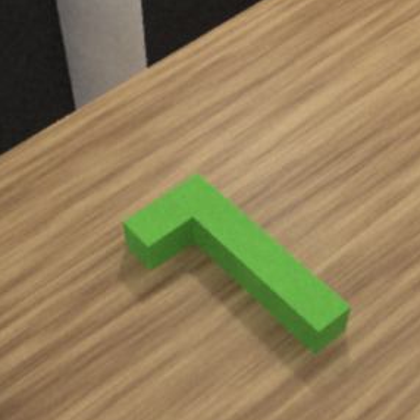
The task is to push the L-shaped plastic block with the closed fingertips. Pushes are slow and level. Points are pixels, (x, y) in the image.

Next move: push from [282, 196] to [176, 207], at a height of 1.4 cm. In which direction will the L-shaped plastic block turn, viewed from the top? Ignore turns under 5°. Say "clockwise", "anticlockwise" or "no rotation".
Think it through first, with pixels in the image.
In the image, it goes mostly left.
The center of mass is at [233, 253].
The push's line passes above the center of mass.
Pushing left, above the center of mass, turns it counterclockwise.
Answer: anticlockwise
